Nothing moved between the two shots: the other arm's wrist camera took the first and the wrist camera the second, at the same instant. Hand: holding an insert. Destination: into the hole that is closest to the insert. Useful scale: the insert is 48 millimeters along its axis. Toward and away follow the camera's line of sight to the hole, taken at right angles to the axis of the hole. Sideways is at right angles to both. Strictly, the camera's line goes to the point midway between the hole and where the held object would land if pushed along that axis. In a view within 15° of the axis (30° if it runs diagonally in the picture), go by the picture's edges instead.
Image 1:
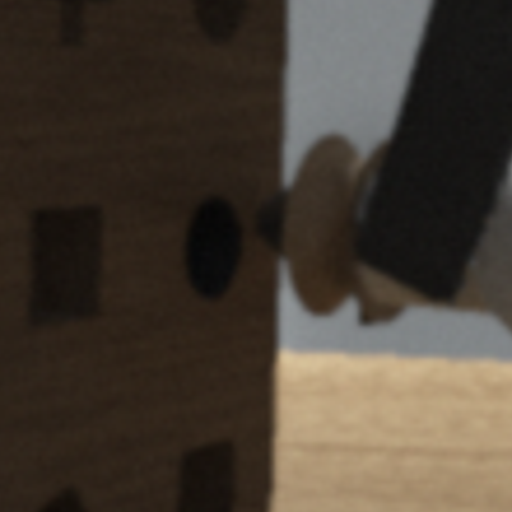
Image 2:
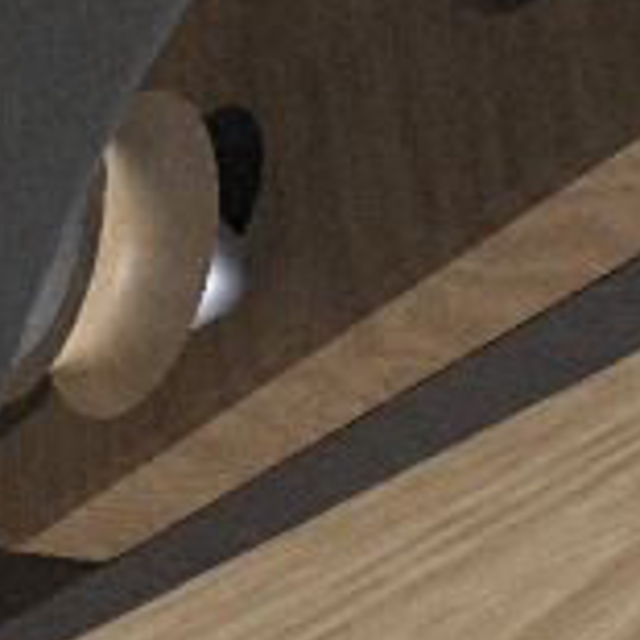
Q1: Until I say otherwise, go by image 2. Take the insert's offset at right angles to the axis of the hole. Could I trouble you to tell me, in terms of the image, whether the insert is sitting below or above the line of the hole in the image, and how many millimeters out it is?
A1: Below, 6.6 mm

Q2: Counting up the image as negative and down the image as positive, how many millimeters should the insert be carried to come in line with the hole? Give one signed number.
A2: -6.6 mm

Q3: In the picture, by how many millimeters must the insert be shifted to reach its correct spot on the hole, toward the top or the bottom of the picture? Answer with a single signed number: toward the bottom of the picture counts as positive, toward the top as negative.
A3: -6.6 mm

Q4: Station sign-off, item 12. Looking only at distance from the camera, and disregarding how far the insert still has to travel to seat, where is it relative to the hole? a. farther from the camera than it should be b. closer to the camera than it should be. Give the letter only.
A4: b

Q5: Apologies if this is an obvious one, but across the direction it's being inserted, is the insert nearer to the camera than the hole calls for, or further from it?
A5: nearer
